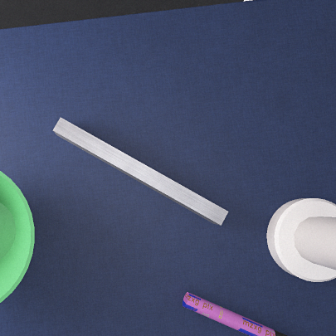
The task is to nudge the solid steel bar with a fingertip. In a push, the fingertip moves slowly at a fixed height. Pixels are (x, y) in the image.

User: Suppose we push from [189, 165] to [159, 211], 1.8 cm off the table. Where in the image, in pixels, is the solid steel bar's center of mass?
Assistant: [138, 171]

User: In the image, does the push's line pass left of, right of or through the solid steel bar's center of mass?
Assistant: Right of it

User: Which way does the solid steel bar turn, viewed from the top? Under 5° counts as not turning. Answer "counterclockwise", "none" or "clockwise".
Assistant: clockwise
